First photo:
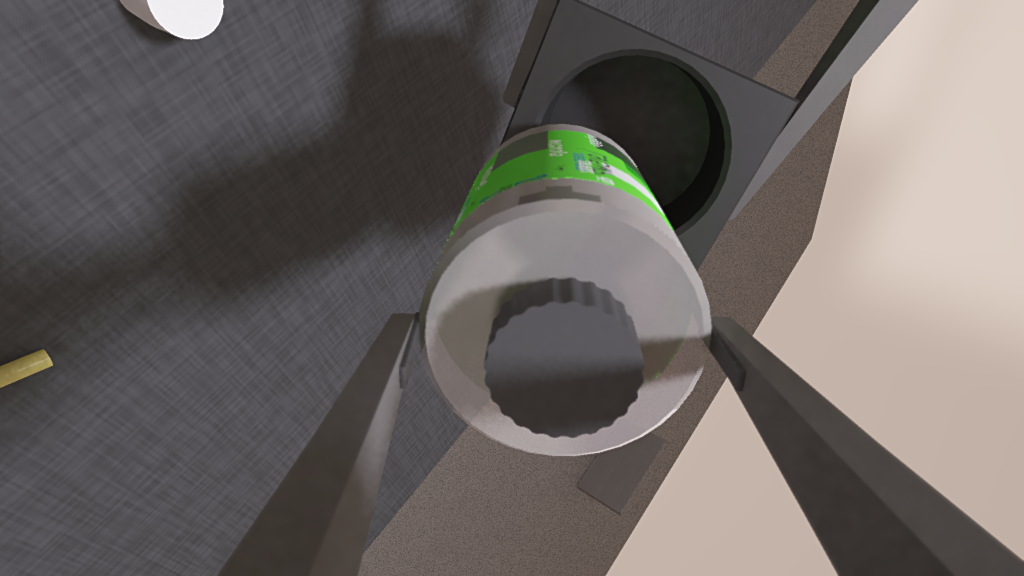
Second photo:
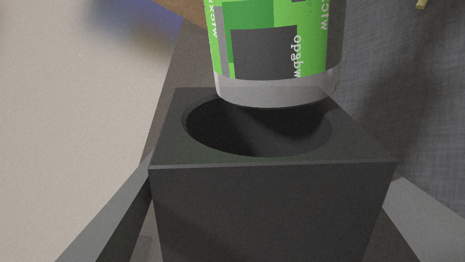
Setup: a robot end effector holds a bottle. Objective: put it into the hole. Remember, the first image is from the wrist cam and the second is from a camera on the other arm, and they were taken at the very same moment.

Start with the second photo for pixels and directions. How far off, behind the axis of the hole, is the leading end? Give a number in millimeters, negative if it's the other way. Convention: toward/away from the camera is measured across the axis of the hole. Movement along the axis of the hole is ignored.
31.2
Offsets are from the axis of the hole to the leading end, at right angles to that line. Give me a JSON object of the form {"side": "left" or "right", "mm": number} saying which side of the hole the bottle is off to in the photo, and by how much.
{"side": "right", "mm": 7.7}
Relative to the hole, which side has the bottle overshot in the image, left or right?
Right
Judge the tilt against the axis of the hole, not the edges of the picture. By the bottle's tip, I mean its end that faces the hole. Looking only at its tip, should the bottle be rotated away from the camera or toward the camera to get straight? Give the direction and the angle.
Toward the camera, 2°
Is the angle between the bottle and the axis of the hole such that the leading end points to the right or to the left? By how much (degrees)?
right, 7 degrees
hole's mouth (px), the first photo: [627, 155]
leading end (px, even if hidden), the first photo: [557, 214]
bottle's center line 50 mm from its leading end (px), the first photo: [559, 263]
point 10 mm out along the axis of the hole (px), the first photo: [627, 160]
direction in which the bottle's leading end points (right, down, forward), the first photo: [0.06, -0.42, 0.90]
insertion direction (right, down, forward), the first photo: [0.17, -0.38, 0.91]
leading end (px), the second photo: [275, 86]
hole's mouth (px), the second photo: [257, 115]
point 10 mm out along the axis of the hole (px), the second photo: [259, 95]
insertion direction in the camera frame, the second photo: [-0.01, 0.88, 0.48]
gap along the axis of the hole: 4.2 mm
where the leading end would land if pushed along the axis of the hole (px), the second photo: [274, 93]
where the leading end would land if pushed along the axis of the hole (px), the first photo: [558, 211]
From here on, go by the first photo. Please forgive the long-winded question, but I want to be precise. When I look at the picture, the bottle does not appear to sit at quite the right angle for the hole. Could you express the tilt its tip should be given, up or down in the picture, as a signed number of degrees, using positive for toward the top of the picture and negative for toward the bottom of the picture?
-2°
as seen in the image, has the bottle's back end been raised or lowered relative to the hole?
it's been lowered.
